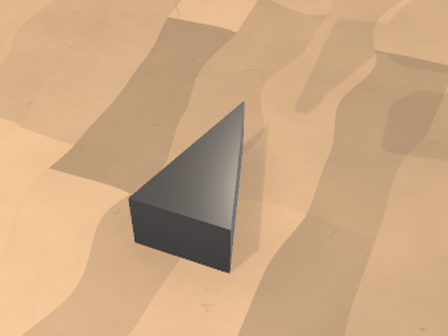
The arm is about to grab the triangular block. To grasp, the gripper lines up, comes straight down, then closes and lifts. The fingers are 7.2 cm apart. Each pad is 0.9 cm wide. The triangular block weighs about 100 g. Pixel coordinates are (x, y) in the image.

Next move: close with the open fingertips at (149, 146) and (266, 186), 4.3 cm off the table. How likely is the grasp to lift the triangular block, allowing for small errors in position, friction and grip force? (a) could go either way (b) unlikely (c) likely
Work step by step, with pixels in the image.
Way in: clear.
Between the pads: nothing. They close 0.4 cm short of it.
Answer: b
